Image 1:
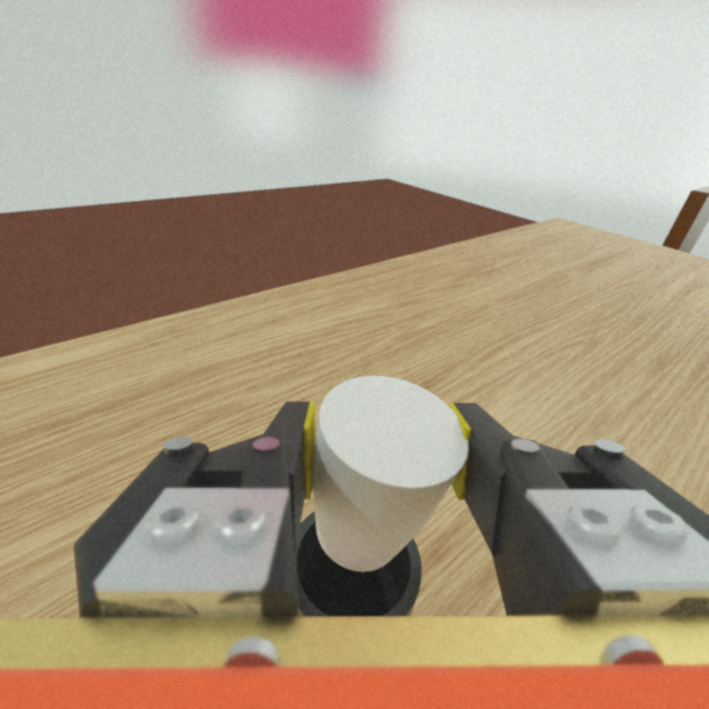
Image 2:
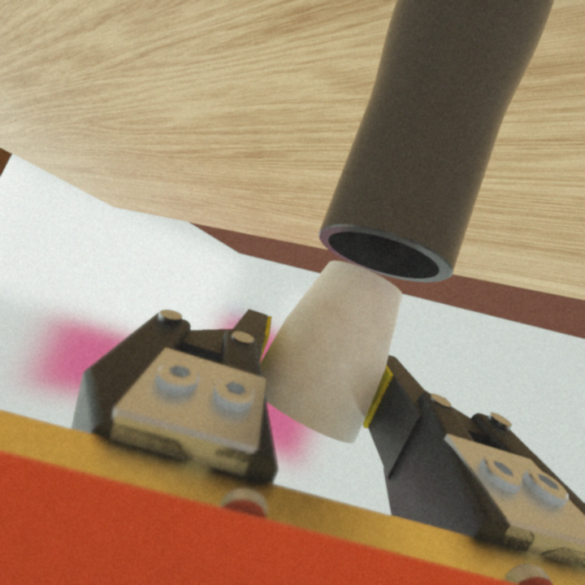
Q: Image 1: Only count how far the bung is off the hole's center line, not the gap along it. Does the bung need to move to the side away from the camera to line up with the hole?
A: No

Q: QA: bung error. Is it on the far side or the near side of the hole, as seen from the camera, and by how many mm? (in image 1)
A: Far side, 4.6 mm

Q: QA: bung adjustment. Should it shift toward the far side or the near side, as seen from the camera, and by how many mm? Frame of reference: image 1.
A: Near side, 4.6 mm

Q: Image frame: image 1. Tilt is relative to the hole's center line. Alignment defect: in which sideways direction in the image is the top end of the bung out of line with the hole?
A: Right

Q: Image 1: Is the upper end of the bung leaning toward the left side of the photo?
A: No

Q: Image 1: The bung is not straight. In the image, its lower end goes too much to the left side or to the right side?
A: left
